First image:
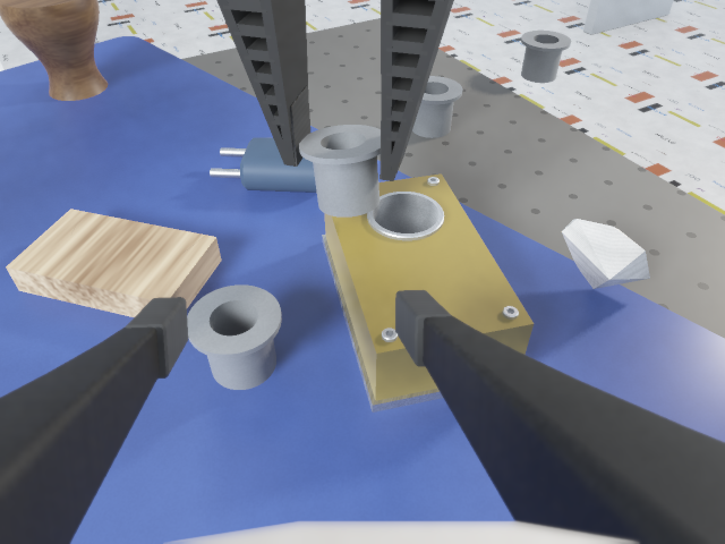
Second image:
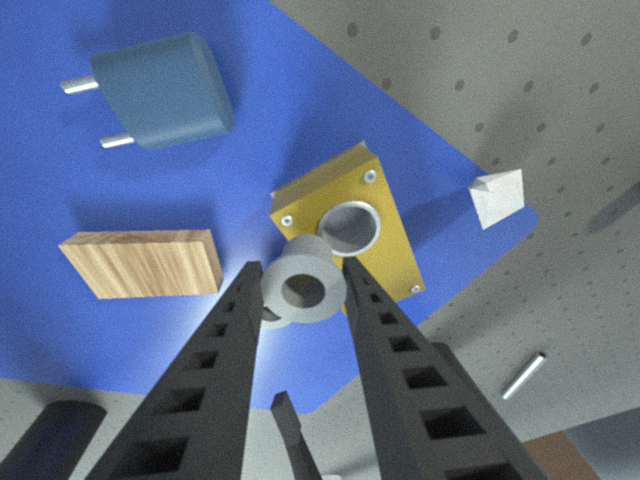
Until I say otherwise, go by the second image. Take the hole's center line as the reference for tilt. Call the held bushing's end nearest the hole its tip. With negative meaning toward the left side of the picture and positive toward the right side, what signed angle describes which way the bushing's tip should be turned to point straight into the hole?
-4.6°
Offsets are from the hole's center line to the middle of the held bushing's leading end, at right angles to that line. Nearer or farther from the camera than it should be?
farther
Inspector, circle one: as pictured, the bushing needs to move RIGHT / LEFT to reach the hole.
Right
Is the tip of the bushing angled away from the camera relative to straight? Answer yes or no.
yes
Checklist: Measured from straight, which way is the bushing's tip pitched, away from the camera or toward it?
The tip is pitched 7.7° away from the camera.
